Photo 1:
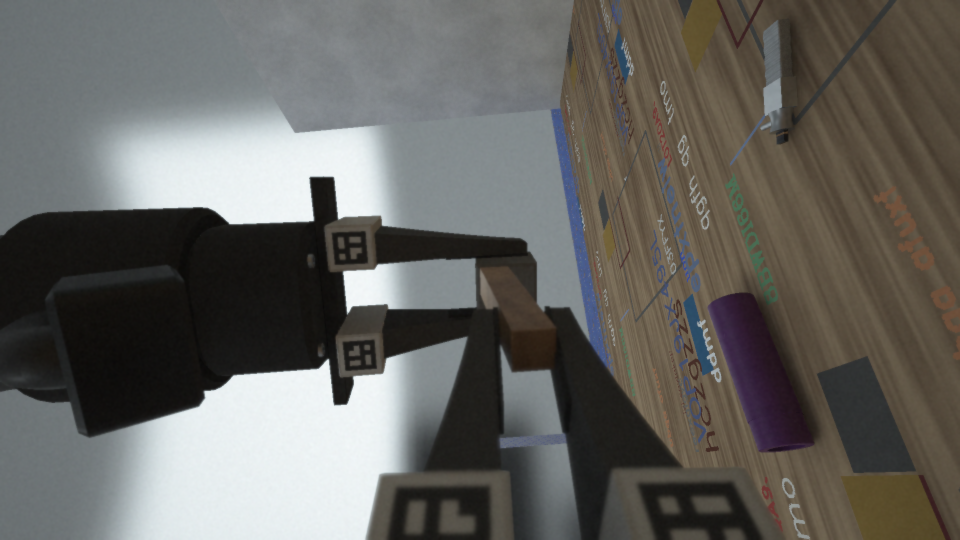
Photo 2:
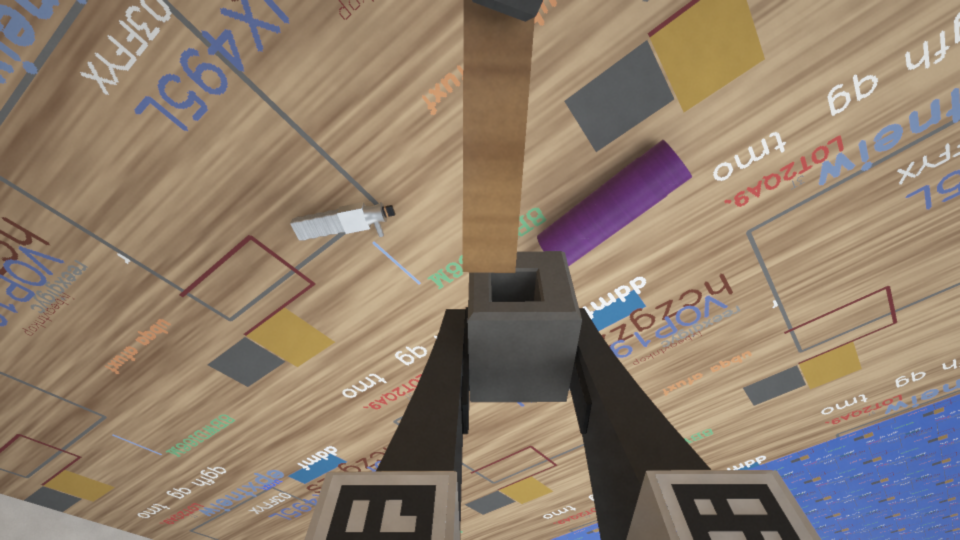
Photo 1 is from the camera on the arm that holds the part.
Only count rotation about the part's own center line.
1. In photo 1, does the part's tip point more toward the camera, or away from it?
Away
